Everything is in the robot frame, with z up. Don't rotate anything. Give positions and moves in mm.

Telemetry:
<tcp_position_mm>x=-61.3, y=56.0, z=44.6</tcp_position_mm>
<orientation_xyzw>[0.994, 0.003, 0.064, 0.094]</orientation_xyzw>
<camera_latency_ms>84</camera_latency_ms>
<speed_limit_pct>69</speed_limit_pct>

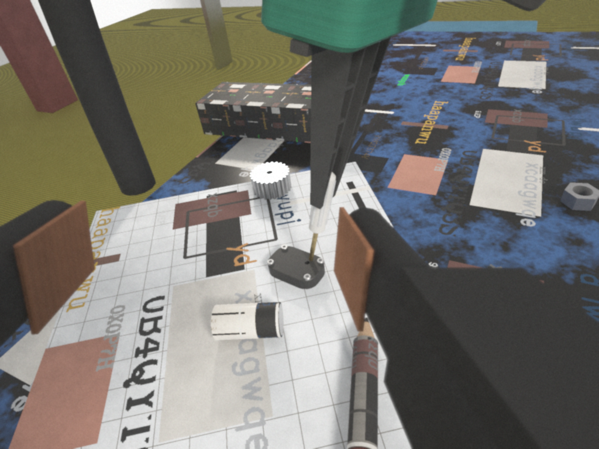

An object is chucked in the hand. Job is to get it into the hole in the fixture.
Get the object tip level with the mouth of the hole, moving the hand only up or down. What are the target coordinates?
x=-61.3, y=56.0, z=44.1

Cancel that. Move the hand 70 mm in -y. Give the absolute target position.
x=-61.3, y=-14.0, z=44.6
